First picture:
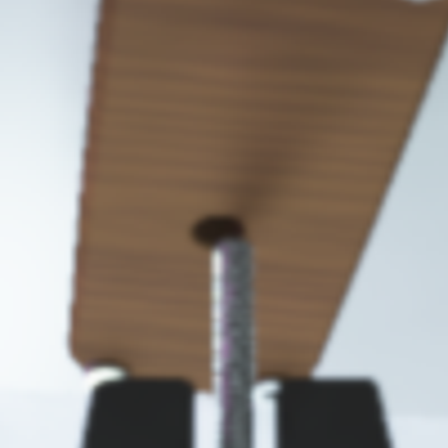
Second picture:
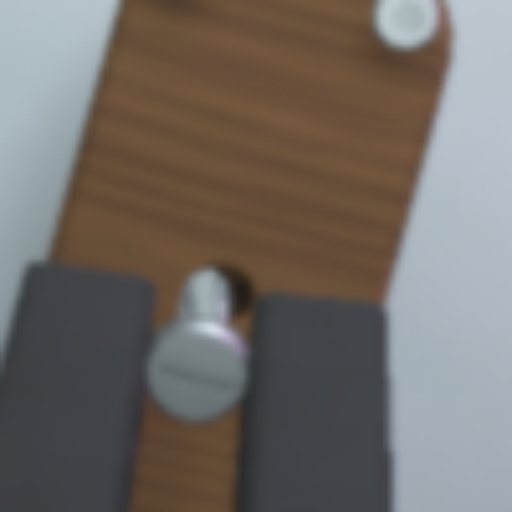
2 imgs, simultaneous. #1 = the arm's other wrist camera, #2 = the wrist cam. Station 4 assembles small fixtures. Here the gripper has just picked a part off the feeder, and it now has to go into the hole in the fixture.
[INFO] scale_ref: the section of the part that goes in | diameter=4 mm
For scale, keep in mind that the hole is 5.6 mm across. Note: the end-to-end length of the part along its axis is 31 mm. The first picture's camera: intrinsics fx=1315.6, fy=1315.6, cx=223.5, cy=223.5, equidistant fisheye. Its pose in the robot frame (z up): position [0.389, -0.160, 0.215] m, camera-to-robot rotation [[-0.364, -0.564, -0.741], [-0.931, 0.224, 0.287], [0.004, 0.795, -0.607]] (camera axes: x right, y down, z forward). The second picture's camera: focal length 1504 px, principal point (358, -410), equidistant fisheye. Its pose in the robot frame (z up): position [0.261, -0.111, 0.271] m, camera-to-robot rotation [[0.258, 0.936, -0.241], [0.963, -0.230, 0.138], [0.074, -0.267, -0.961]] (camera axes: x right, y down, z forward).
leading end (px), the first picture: (234, 247)
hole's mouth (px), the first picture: (219, 232)
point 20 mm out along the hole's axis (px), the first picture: (219, 400)
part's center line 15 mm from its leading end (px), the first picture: (235, 372)
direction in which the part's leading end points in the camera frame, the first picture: [0.00, -0.80, 0.61]
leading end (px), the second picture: (205, 292)
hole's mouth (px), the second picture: (222, 296)
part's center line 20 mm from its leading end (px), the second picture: (200, 341)
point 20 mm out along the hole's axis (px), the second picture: (218, 344)
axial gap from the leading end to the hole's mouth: 1.6 mm
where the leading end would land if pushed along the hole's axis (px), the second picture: (206, 289)
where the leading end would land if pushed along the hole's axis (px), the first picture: (234, 235)

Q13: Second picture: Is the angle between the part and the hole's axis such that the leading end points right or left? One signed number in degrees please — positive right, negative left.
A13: -0.2

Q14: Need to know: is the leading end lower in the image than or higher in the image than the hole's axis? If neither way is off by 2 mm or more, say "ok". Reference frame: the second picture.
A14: ok

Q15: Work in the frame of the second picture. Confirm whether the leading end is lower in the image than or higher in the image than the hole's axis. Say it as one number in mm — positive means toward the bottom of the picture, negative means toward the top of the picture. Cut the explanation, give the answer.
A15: -0.6

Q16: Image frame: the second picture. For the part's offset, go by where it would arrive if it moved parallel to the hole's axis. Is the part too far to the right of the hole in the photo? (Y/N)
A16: N
